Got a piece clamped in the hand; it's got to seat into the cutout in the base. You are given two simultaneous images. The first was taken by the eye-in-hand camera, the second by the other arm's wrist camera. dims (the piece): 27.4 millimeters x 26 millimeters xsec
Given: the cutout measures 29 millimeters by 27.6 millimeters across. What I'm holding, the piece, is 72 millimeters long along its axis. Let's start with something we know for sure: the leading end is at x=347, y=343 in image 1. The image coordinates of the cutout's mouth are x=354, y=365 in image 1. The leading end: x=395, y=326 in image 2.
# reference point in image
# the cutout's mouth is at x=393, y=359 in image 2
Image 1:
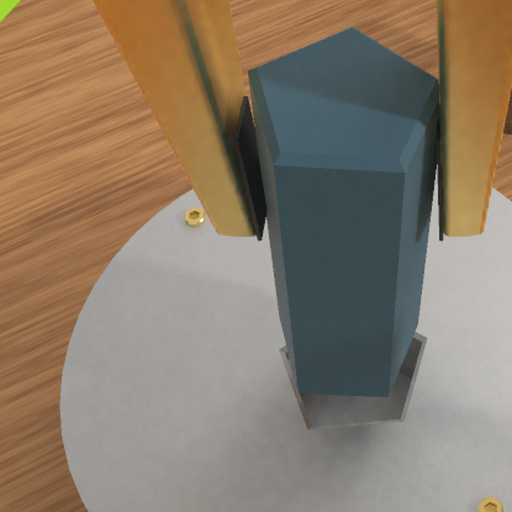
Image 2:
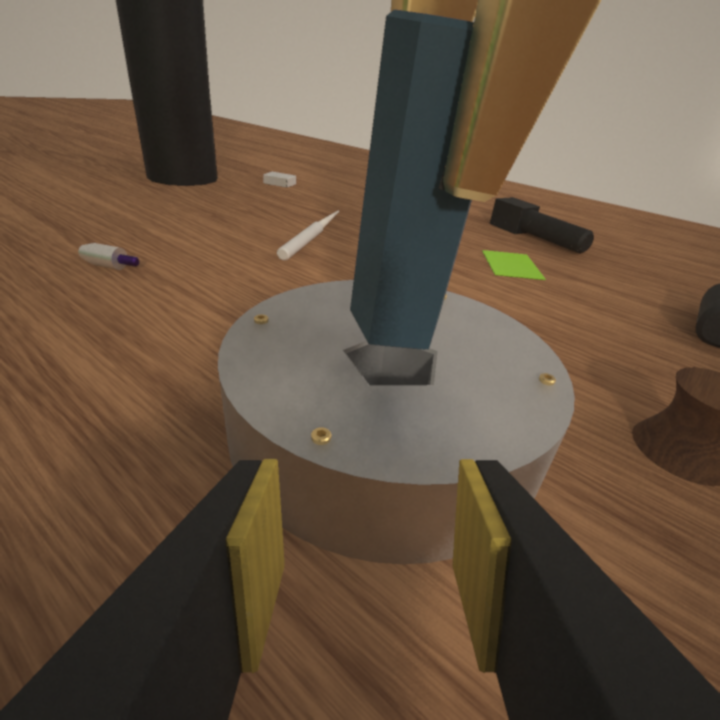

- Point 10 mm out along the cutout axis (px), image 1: x=349, y=343
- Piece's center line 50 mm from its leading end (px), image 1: x=346, y=191
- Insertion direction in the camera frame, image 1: [0.00, 0.54, 0.84]
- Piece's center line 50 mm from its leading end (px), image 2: x=432, y=142
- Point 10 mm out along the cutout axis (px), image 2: x=397, y=331
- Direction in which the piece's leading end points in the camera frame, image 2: [-0.13, 0.77, 0.63]
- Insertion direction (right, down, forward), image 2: [-0.09, 0.82, 0.56]
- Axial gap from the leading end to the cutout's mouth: 12 mm
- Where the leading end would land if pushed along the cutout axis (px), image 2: x=390, y=359
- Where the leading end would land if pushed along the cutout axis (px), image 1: x=353, y=370
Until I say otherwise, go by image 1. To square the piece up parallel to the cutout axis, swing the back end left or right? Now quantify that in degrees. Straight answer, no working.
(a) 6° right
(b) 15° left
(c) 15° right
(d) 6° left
d
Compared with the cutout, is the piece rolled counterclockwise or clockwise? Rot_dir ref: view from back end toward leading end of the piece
Clockwise
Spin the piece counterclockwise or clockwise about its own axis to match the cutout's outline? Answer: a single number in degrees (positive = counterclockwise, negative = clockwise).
+5
